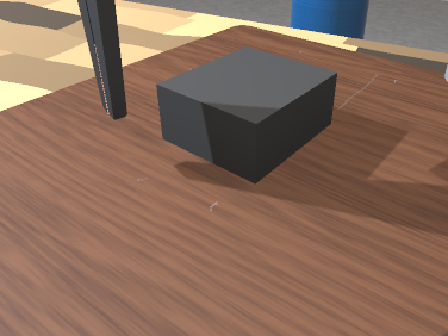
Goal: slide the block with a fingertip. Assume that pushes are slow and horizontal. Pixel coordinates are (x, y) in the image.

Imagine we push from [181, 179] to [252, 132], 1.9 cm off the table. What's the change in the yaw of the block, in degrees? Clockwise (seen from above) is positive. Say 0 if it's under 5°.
-8
